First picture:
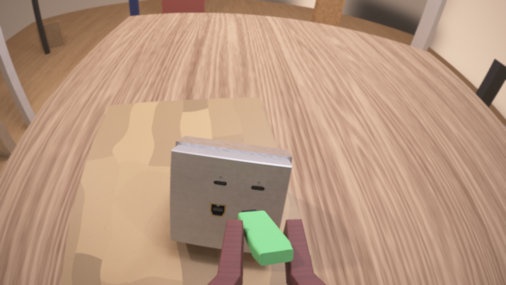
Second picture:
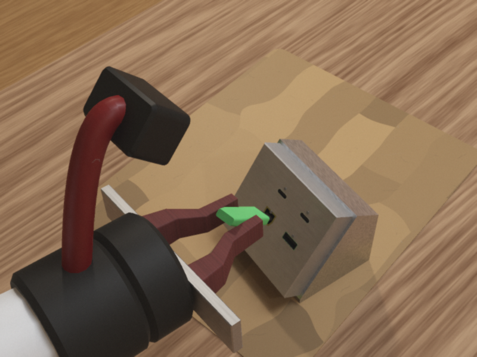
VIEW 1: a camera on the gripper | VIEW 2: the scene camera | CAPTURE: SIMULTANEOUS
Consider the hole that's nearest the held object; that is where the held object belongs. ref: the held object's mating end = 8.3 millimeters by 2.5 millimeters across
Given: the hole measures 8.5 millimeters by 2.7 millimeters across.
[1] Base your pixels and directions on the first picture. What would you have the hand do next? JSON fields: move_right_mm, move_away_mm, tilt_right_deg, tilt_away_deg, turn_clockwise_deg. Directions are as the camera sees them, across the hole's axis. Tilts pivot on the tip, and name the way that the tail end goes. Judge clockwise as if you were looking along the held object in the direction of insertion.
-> {"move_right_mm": 4.9, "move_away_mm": -0.2, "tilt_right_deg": -12, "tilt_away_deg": 9, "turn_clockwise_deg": 8}
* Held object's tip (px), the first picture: (248, 212)
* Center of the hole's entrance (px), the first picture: (257, 188)
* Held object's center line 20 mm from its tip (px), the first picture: (257, 227)
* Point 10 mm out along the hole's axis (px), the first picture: (258, 194)
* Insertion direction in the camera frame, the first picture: [0.00, -0.19, 0.98]
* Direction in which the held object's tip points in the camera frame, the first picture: [-0.21, -0.03, 0.98]
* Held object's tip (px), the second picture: (265, 215)
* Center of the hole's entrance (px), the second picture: (304, 217)
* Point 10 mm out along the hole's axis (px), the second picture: (294, 218)
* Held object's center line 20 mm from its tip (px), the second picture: (249, 216)
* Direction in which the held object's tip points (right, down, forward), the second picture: [0.49, 0.02, 0.87]
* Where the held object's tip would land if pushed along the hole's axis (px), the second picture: (299, 213)
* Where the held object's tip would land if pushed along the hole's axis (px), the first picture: (249, 188)
